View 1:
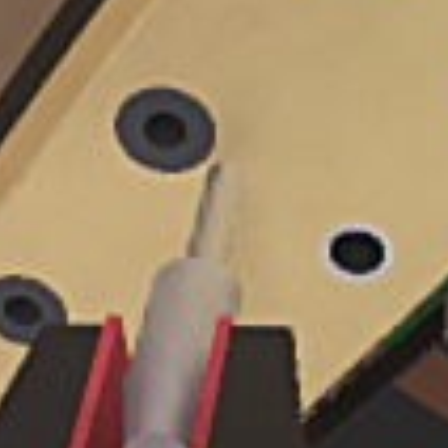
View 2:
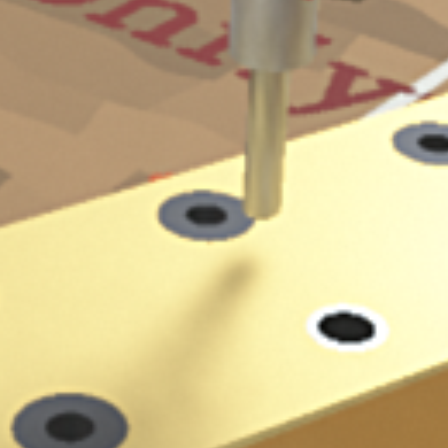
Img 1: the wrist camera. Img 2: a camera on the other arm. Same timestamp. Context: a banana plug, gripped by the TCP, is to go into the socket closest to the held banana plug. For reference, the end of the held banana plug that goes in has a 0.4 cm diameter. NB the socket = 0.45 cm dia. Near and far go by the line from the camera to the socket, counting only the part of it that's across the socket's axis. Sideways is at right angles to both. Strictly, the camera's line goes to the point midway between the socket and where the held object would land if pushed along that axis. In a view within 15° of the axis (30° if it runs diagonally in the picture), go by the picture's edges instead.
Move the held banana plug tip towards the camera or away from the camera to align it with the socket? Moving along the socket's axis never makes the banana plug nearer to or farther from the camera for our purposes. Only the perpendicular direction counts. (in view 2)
away
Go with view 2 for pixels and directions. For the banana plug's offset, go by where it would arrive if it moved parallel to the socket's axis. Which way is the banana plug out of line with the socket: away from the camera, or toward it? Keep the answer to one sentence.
It is out of line toward the camera.
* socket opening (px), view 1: (165, 130)
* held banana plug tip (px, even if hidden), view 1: (227, 175)
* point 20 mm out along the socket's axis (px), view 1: (124, 255)
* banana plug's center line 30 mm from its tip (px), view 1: (174, 385)
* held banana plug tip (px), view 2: (261, 213)
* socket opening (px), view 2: (206, 215)
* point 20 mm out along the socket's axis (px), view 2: (214, 39)
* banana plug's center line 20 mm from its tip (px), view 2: (272, 32)
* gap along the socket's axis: 3 mm
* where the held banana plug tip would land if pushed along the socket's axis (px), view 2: (259, 242)
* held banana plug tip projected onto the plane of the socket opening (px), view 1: (232, 155)
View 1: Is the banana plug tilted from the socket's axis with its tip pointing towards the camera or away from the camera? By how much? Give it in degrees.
0°
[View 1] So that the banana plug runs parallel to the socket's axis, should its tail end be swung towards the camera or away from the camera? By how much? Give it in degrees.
0°
